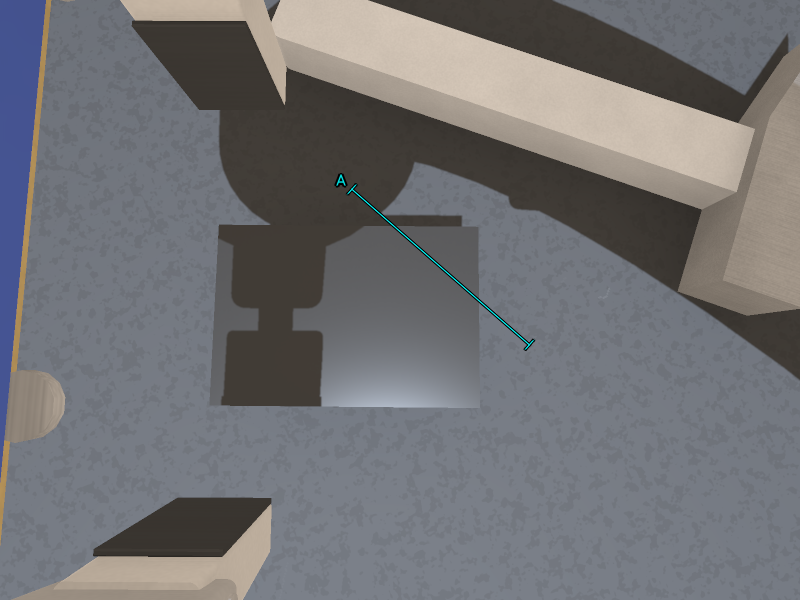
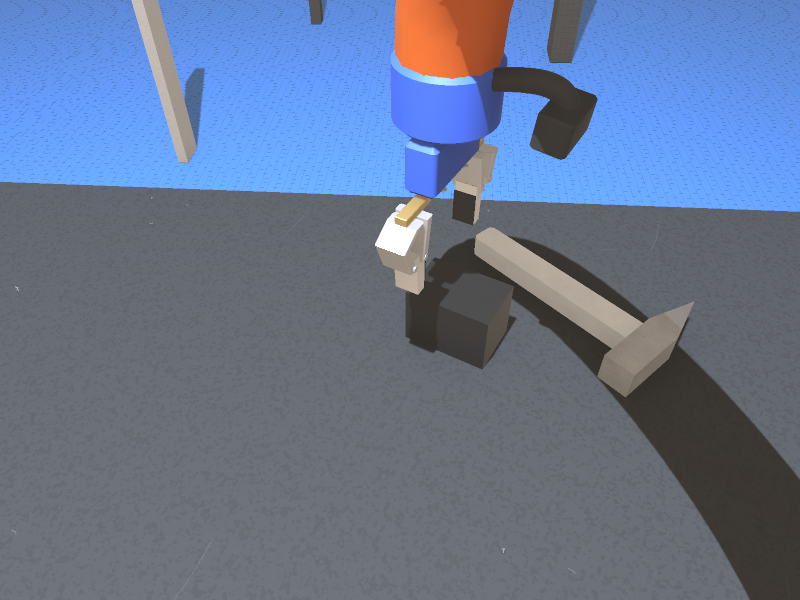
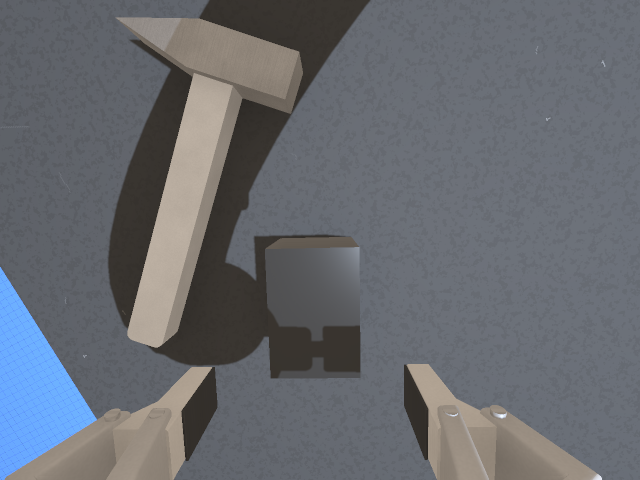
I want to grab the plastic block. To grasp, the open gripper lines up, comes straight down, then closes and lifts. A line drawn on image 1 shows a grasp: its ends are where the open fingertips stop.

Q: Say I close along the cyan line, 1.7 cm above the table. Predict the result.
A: It slips out as the fingers close.
